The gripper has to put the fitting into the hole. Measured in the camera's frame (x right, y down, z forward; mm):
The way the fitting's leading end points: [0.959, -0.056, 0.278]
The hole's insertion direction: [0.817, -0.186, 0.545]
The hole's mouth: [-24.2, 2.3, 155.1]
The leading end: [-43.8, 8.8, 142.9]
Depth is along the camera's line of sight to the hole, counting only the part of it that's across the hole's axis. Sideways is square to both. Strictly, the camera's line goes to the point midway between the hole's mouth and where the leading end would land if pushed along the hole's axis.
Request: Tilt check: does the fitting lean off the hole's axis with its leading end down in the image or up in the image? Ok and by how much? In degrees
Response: 9° down

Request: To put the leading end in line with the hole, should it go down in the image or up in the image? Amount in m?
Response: 0.0020 m up

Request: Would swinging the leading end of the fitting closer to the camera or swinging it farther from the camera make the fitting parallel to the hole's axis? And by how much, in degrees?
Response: 17° farther

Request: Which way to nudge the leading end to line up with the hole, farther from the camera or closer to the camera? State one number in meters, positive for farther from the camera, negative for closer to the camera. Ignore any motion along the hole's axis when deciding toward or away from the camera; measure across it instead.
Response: -0.0009
